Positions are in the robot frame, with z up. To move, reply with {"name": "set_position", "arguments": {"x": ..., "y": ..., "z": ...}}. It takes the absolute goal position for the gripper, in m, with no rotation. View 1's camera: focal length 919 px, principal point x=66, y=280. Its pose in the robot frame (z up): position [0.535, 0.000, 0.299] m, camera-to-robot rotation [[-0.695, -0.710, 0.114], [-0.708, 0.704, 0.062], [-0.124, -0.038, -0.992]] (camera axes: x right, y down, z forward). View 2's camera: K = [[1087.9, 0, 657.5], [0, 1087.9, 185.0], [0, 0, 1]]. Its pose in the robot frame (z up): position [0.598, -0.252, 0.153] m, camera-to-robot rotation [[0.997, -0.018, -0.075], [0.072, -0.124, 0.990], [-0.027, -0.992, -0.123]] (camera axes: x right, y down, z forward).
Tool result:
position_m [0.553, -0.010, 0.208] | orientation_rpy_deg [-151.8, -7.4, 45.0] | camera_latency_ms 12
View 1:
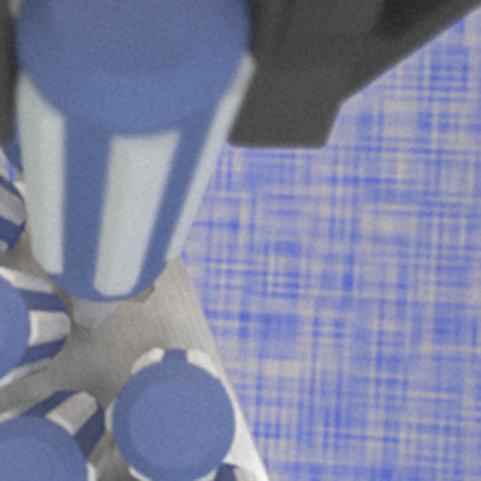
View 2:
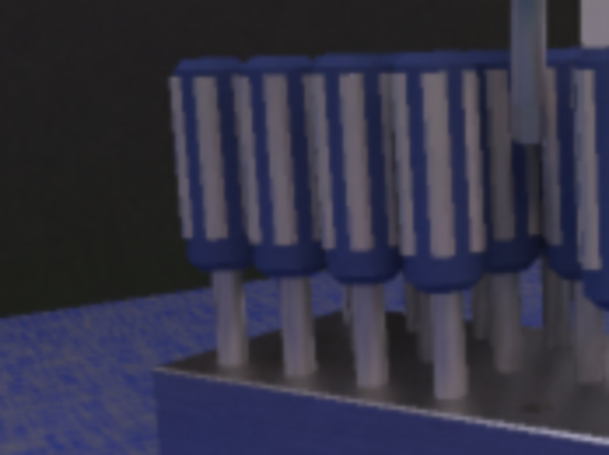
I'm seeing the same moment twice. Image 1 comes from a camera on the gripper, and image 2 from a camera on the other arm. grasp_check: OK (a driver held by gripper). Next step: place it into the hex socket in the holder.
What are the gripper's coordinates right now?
[0.553, -0.010, 0.208]
